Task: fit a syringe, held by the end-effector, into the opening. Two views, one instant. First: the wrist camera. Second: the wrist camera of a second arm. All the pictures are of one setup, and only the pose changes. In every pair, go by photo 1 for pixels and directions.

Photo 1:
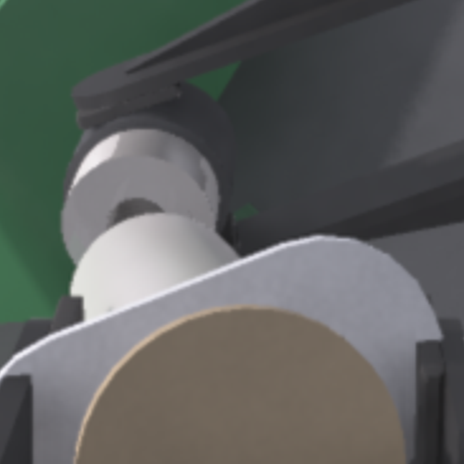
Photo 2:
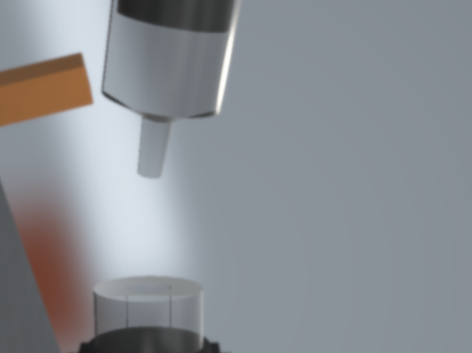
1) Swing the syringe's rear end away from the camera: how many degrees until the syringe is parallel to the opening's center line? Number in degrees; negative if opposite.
16

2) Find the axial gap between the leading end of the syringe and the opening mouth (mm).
20.6 mm

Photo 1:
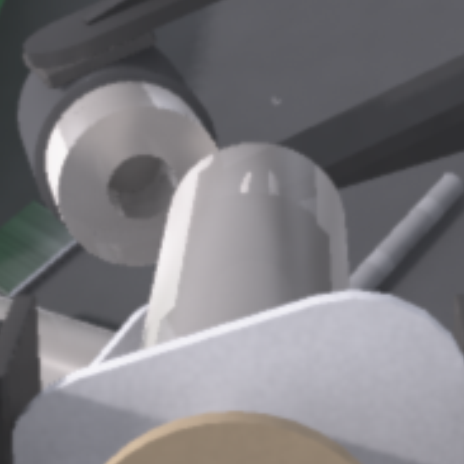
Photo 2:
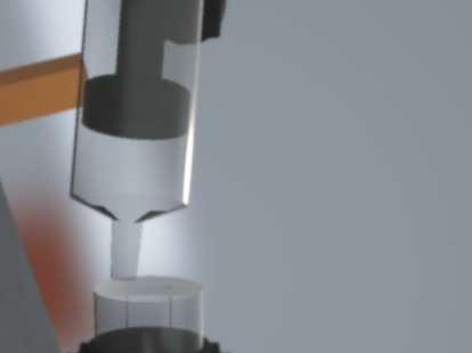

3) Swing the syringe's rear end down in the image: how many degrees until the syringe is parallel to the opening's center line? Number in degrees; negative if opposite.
-1

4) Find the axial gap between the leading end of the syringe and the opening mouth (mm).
4.4 mm

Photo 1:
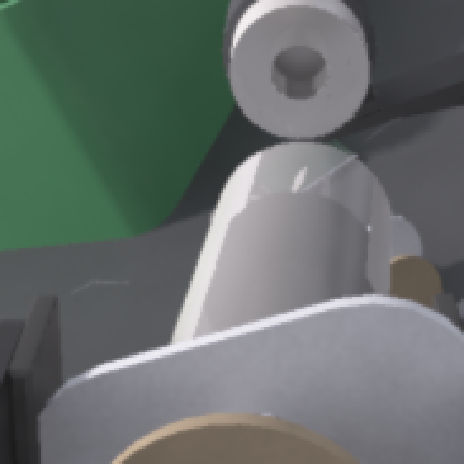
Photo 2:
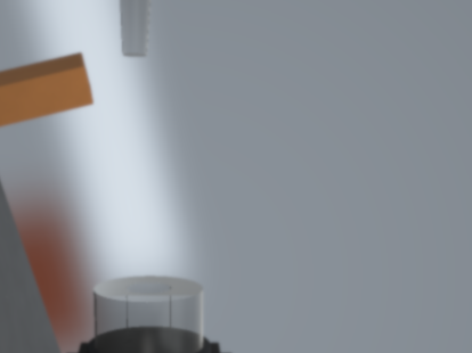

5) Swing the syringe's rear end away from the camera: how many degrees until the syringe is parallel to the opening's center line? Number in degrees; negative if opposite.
0

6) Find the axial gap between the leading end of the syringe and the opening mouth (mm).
39.9 mm

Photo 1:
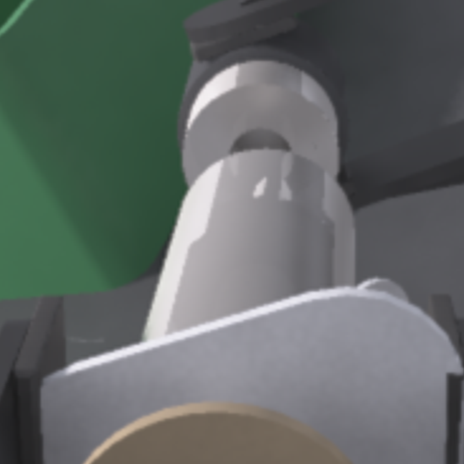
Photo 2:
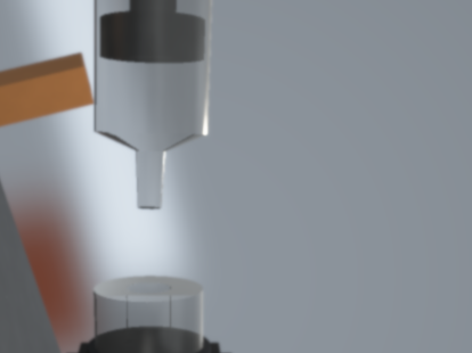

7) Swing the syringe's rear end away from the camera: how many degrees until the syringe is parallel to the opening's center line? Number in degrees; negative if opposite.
1

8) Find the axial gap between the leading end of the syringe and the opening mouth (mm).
14.7 mm
